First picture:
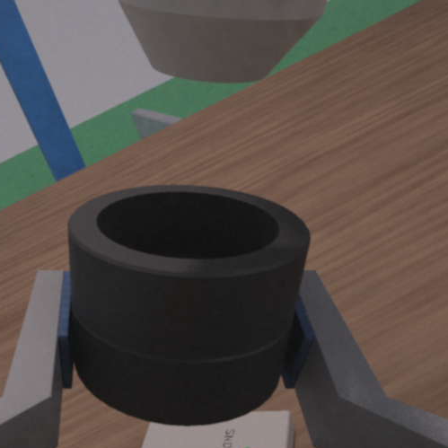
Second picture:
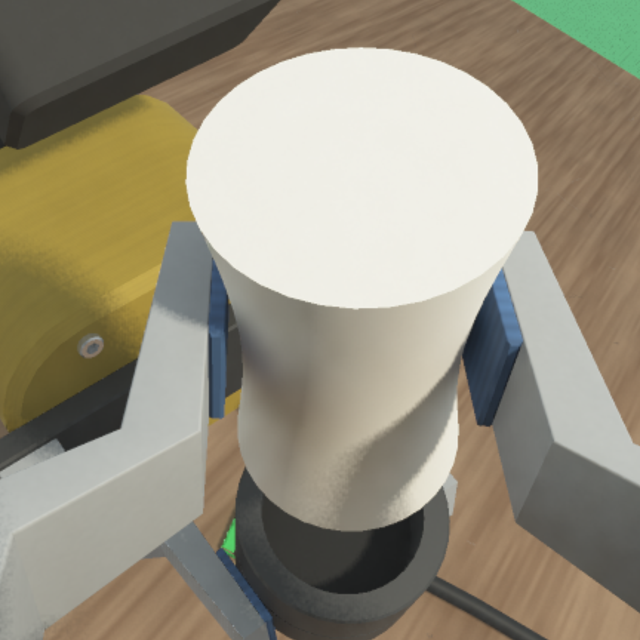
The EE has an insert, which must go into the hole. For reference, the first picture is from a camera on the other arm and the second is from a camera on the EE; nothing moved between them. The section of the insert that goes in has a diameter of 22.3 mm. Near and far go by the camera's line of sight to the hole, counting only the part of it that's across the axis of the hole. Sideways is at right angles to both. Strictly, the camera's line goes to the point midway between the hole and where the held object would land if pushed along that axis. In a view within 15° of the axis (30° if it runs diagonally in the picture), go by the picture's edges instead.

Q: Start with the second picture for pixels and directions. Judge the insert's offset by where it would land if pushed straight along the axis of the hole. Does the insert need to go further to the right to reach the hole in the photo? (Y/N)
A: Y
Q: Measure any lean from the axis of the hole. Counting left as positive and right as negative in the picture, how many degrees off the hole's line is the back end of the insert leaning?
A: 6°
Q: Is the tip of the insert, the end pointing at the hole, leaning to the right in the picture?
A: Yes
